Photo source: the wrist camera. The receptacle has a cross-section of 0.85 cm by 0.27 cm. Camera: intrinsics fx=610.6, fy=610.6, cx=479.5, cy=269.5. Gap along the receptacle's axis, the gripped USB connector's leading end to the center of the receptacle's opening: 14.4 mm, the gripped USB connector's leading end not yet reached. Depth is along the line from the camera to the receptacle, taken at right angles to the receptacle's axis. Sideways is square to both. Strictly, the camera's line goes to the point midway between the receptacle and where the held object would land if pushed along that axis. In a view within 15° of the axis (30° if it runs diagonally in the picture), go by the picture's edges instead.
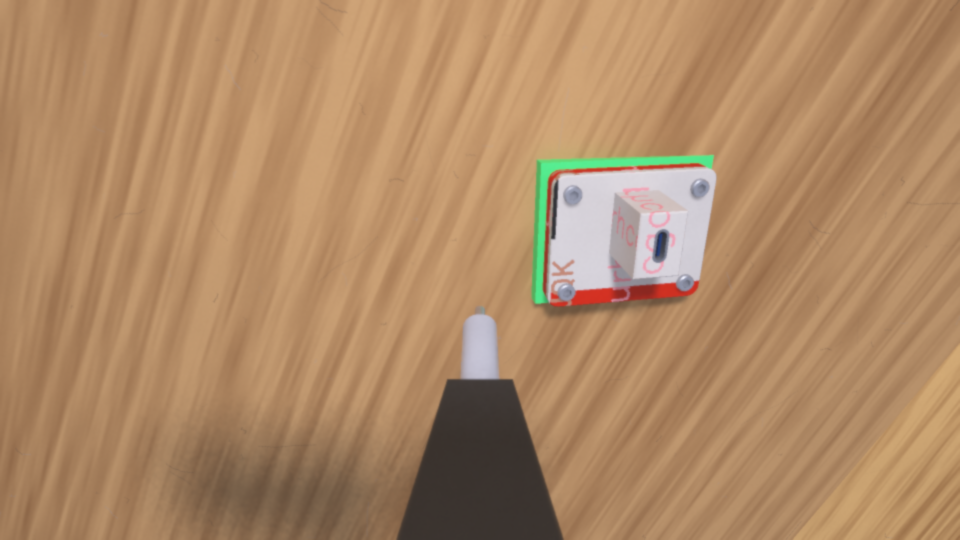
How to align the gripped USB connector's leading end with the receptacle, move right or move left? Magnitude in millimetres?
right, 48.9 mm
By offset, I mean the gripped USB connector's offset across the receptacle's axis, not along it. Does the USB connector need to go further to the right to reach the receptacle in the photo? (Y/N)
Y
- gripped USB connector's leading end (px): [479, 320]
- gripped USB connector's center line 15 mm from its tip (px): [479, 353]
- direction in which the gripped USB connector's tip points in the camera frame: [0.00, -0.42, 0.91]
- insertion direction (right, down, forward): [-0.17, -0.42, 0.89]
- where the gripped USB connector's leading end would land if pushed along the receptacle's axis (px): [470, 293]
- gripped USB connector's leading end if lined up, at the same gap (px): [685, 268]
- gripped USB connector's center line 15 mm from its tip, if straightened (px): [491, 352]
